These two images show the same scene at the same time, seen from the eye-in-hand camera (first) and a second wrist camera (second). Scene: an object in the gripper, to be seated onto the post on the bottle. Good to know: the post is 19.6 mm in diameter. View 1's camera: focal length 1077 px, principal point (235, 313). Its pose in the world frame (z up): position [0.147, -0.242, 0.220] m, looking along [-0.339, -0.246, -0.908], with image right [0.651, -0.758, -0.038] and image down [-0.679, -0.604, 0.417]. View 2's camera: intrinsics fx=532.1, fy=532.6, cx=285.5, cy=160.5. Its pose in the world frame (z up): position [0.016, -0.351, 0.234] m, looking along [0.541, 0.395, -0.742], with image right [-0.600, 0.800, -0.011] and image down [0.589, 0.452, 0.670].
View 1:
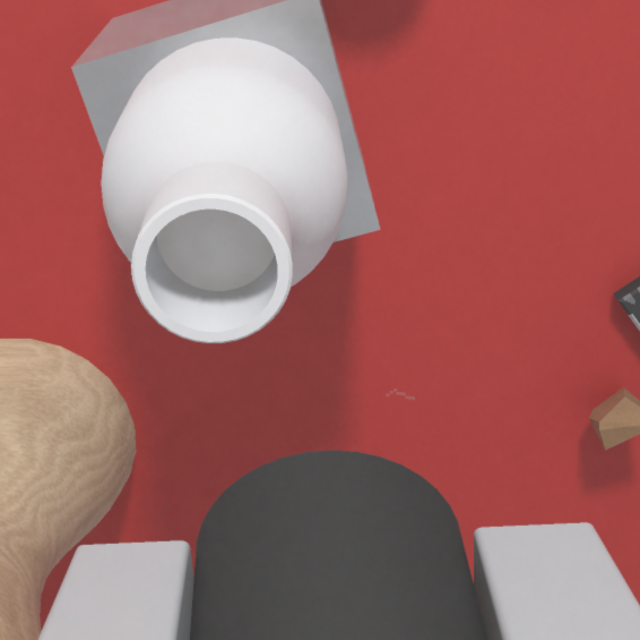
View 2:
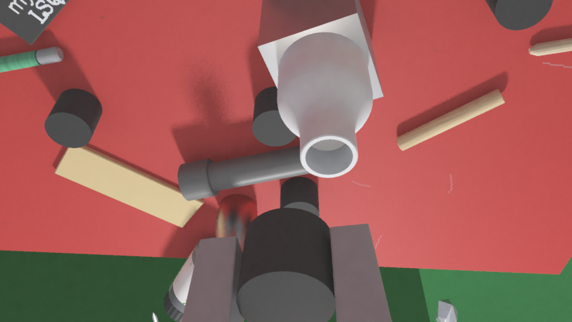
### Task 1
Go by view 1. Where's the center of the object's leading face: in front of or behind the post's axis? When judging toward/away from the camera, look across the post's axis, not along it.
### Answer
Behind
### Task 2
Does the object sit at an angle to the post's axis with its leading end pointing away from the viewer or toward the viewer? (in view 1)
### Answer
Toward
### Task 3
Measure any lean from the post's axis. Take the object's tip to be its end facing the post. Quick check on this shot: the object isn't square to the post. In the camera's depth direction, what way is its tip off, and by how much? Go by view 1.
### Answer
Toward the camera, 5°
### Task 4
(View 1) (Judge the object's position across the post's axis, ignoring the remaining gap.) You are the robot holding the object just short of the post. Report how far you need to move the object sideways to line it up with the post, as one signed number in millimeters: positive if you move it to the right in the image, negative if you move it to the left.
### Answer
-12.9 mm
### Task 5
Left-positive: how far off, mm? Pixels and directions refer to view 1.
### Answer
-12.9 mm
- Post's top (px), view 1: (211, 272)
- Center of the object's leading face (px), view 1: (328, 555)
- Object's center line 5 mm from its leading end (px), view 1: (331, 596)
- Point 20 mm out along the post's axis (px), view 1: (200, 345)
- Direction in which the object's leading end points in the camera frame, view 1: [0.02, -0.49, 0.87]
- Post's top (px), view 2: (329, 157)
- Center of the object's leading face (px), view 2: (288, 239)
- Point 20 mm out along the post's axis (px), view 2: (332, 200)
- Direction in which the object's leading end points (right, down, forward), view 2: [0.04, -0.60, 0.80]
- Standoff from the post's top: 42.5 mm
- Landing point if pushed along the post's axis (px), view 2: (289, 138)
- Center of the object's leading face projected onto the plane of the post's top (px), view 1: (314, 342)
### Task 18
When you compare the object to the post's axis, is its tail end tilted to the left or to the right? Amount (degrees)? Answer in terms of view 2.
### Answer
Left, 1°
